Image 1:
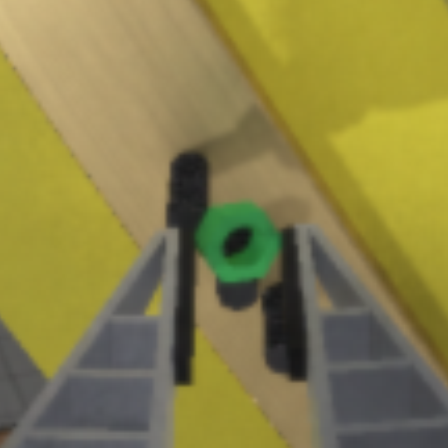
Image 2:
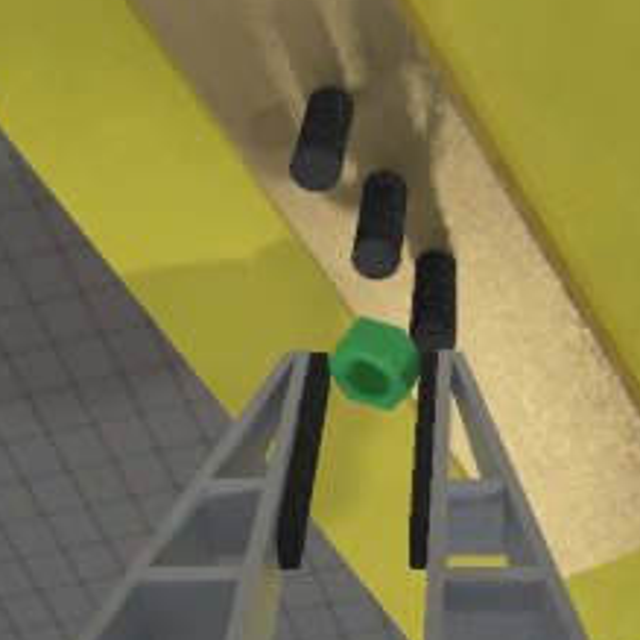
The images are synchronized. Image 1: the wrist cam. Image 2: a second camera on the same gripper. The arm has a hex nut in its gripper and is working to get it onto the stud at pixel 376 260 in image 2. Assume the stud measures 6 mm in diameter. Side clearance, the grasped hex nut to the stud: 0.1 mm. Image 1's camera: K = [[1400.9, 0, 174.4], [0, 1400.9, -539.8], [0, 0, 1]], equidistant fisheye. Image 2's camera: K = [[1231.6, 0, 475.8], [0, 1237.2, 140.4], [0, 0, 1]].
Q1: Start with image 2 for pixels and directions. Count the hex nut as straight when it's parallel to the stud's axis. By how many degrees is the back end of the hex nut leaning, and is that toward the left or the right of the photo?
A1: 19°, toward the left.
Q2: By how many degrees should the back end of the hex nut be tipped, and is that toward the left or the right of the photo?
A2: 19°, toward the right.
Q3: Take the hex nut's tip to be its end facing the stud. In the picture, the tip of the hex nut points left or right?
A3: right
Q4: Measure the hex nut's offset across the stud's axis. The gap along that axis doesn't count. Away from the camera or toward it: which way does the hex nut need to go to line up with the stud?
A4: toward
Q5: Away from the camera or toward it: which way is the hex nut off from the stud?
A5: away
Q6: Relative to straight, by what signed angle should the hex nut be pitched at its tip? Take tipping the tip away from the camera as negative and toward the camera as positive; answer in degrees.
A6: -14°
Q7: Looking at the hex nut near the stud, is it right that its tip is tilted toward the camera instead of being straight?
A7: Yes
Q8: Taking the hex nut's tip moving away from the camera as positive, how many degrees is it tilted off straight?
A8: -14°
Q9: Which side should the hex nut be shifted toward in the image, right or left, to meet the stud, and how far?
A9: Left, 2 mm
